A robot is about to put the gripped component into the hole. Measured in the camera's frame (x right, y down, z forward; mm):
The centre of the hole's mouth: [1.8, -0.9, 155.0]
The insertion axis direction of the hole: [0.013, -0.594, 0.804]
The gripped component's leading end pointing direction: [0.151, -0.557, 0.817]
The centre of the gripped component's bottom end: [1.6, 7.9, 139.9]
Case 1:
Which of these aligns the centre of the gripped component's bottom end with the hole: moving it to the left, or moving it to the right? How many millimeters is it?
0 mm

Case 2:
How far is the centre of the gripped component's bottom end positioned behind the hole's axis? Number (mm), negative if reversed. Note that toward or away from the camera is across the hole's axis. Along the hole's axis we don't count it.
-2

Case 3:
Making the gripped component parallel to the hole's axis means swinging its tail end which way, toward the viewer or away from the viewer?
away

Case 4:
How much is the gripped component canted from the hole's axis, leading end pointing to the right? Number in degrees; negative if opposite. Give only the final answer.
8
